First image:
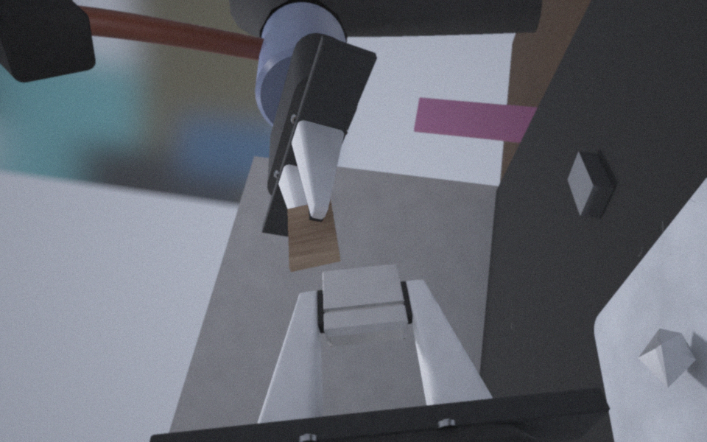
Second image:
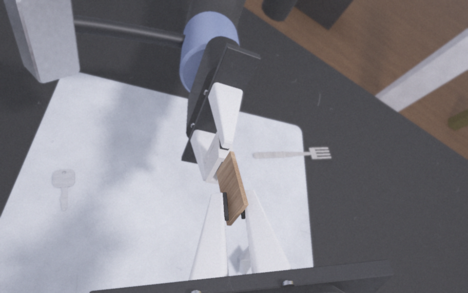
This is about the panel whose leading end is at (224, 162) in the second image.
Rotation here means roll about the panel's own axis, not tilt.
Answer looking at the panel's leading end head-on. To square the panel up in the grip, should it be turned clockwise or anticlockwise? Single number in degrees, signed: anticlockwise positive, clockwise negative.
-30
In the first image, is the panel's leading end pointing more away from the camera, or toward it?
toward
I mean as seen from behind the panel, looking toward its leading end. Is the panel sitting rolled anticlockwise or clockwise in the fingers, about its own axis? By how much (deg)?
clockwise, 30°
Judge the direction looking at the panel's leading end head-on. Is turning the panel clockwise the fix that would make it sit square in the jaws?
yes
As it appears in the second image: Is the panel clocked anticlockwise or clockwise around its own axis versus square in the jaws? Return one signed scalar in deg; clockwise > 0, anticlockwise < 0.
30
